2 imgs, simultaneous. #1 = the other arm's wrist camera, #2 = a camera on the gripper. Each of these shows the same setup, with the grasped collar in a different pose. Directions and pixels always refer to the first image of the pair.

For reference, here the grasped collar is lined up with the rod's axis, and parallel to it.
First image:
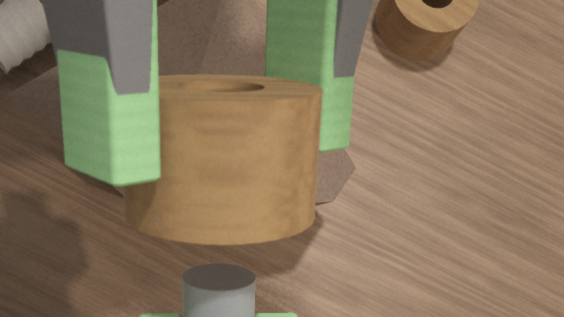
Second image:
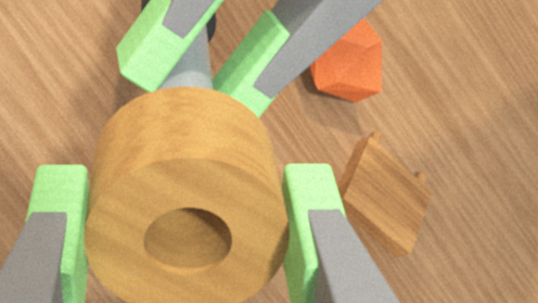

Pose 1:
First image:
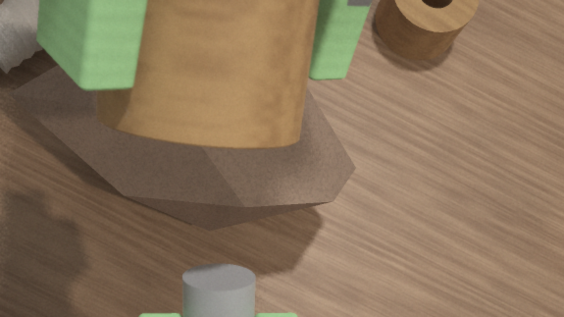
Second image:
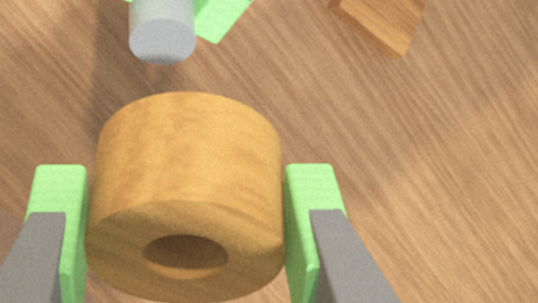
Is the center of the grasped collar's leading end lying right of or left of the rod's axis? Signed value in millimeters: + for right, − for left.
-4
